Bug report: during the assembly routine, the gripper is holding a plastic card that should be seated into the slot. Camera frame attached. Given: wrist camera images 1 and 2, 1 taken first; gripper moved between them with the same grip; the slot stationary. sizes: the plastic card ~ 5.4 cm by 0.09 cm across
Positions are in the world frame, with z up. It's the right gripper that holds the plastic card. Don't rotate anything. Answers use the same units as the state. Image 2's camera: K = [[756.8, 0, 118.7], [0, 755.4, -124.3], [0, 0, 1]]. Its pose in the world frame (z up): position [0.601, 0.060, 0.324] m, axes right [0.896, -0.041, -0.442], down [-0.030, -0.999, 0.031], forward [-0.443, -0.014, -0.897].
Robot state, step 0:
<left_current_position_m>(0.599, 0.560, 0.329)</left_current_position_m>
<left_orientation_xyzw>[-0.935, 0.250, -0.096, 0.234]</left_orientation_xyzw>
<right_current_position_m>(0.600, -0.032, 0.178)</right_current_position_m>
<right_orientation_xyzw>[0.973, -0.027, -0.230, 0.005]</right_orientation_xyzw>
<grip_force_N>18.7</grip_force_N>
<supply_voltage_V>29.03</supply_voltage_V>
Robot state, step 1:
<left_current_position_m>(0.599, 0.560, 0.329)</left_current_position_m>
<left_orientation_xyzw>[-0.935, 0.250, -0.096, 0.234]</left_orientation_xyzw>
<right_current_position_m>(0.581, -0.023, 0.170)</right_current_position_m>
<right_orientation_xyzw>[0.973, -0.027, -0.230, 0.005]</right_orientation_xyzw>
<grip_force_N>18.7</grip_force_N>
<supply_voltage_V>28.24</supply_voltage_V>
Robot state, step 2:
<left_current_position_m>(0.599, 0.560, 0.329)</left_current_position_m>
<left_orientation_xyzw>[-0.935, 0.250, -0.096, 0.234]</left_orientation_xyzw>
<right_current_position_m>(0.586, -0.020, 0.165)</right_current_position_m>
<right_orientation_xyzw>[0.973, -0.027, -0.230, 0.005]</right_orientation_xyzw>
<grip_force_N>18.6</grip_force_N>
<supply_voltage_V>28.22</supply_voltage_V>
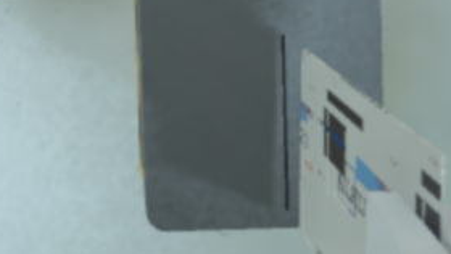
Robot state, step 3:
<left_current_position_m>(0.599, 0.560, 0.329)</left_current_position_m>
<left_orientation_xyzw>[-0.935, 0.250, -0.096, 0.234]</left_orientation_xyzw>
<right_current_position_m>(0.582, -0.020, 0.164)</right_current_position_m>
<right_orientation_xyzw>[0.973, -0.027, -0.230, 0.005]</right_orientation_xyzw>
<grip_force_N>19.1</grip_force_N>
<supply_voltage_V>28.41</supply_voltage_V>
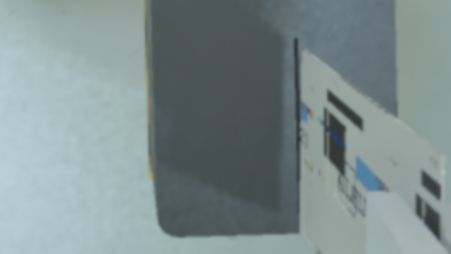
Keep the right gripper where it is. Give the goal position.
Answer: (0.582, -0.020, 0.164)
